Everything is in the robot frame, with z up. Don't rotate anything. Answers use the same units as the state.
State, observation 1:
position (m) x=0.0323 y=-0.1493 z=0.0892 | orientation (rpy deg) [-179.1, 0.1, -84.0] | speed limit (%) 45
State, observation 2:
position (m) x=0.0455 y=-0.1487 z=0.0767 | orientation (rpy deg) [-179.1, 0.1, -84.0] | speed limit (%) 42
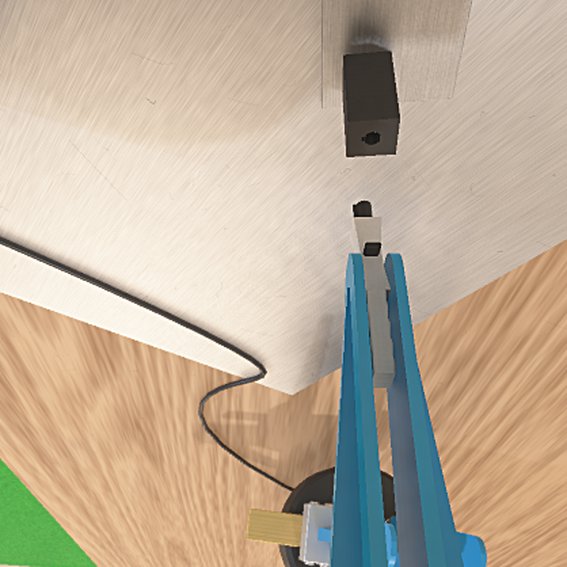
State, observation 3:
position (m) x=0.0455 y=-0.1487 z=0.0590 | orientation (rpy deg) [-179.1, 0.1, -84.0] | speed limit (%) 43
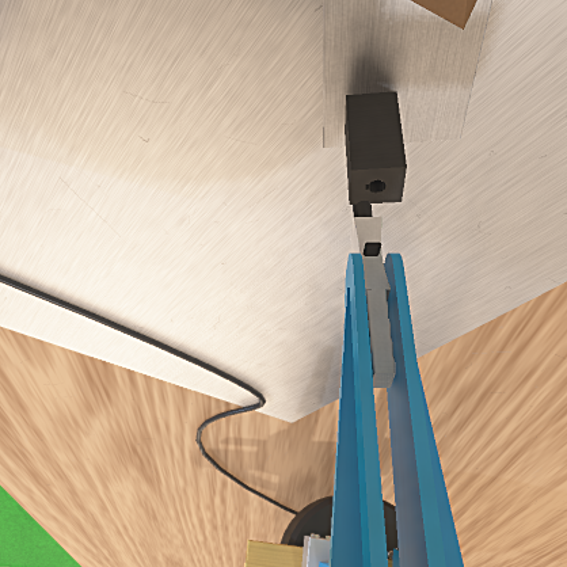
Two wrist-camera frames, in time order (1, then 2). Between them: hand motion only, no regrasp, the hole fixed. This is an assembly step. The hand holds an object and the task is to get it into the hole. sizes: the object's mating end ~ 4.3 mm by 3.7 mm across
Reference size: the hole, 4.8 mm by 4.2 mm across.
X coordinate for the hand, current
0.0455

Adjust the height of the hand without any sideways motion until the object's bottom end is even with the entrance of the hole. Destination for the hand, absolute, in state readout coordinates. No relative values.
x=0.0455 y=-0.1487 z=0.0485

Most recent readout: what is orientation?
[-179.1, 0.1, -84.0]

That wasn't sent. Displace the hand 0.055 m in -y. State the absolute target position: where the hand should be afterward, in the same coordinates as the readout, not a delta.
x=0.0455 y=-0.2037 z=0.0590
